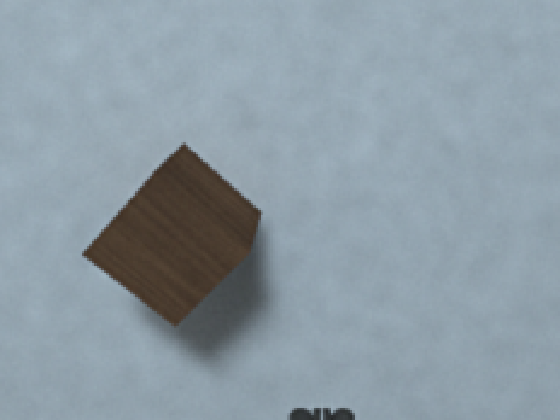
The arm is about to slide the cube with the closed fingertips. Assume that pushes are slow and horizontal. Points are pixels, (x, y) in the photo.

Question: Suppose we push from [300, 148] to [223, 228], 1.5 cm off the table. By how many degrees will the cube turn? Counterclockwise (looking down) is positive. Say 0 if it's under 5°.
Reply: -21
